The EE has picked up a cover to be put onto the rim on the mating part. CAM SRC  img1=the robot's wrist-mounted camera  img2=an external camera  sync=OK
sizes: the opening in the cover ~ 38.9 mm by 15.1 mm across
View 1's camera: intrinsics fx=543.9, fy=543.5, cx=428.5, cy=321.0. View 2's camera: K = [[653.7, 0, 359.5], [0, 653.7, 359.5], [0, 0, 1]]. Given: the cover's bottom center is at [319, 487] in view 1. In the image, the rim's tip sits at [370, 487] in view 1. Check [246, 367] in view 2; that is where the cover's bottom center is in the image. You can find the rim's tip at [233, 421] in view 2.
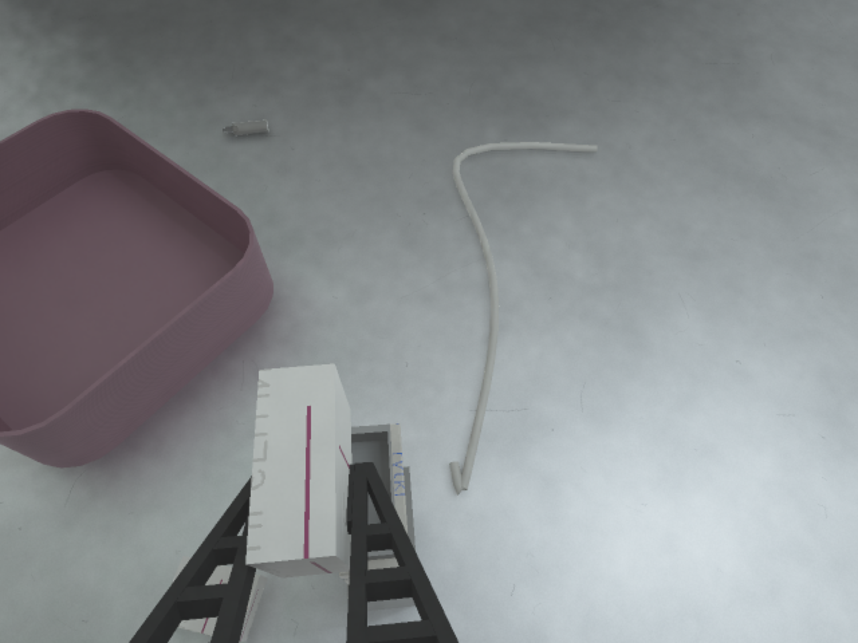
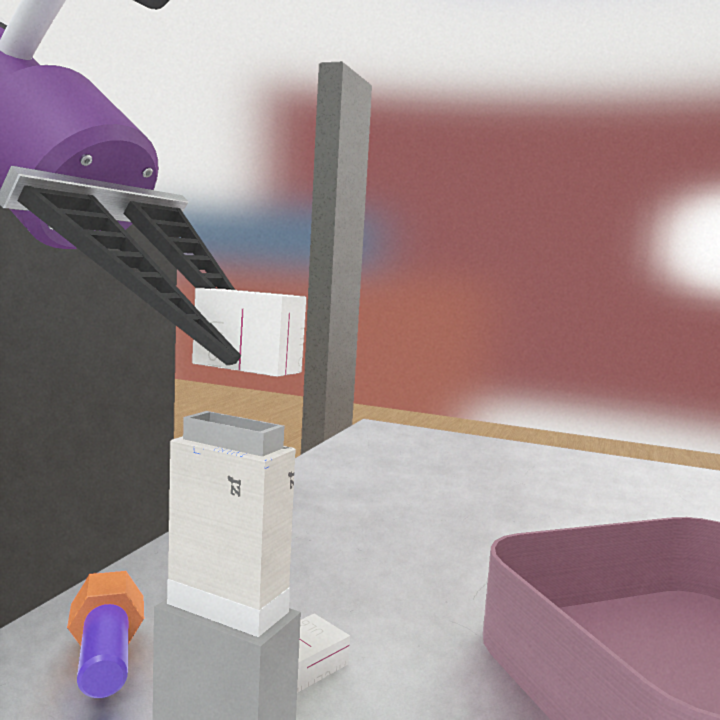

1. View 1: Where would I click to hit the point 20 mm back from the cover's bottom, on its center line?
[303, 467]
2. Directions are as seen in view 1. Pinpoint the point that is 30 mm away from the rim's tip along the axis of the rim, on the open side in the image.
[363, 458]
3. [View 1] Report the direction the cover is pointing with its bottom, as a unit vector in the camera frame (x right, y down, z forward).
[0.00, 0.50, 0.87]
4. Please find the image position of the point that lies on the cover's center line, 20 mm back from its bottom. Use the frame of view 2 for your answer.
[249, 318]
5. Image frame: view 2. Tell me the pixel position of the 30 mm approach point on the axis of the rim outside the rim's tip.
[235, 344]
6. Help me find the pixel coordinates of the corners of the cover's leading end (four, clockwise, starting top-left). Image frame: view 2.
[192, 363], [219, 360], [301, 372], [277, 376]
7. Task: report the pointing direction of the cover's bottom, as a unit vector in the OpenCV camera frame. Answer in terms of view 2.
[-0.07, 0.99, 0.11]
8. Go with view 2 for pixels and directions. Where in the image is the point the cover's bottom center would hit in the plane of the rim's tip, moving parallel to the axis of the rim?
[245, 414]
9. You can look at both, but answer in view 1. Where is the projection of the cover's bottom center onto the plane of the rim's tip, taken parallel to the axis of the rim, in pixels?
[328, 503]
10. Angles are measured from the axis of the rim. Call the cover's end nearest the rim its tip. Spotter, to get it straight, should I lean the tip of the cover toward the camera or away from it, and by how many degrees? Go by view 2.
Away from the camera, 1.6°
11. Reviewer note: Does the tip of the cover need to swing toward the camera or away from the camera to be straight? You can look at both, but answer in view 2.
The tip needs to swing 1.6° away from the camera.
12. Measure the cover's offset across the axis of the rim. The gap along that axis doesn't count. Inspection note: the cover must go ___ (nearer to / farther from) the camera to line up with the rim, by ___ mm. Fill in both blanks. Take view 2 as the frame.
Nearer to, 12.0 mm
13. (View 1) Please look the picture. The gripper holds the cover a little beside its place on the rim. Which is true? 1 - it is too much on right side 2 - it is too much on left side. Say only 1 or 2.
2
